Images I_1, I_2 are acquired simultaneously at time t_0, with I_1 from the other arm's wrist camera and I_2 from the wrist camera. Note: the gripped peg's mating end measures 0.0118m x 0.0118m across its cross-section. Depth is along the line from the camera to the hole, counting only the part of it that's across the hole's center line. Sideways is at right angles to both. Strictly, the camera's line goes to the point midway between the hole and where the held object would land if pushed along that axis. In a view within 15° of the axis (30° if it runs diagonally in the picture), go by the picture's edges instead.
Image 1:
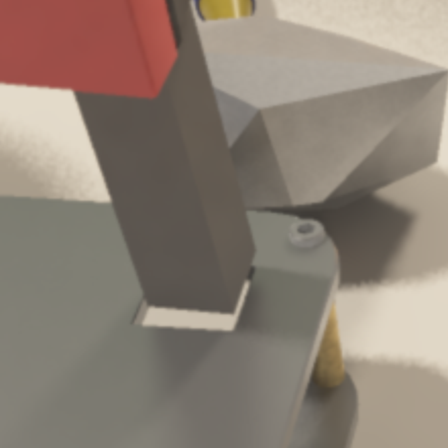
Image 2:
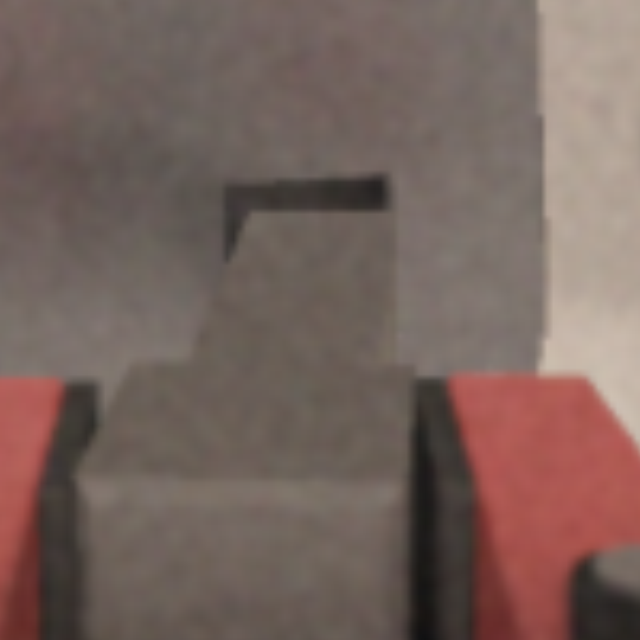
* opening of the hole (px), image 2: (310, 261)
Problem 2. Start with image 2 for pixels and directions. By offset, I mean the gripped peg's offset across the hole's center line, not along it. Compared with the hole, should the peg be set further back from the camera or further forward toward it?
Further forward
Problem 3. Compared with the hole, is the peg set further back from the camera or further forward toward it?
Further back
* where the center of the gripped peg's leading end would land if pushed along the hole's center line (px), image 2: (321, 275)
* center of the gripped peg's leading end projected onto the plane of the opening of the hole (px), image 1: (205, 290)
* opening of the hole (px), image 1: (195, 294)
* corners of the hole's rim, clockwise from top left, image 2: (224, 186), (388, 176), (395, 335), (233, 346)
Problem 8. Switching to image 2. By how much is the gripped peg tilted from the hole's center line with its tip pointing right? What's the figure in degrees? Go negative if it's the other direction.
+9
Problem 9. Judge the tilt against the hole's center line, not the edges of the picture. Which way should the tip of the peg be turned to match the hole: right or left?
Left
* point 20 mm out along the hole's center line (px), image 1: (170, 177)
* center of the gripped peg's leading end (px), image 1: (202, 278)
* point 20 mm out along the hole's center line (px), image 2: (336, 329)
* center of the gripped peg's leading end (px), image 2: (324, 282)
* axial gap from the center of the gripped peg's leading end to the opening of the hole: 2.3 mm
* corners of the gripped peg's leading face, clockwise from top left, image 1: (172, 242), (256, 250), (234, 315), (147, 306)
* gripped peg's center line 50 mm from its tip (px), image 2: (272, 504)
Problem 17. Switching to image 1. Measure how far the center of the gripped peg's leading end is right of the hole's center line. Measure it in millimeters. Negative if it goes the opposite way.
+1.4
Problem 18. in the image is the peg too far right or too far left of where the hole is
too far right
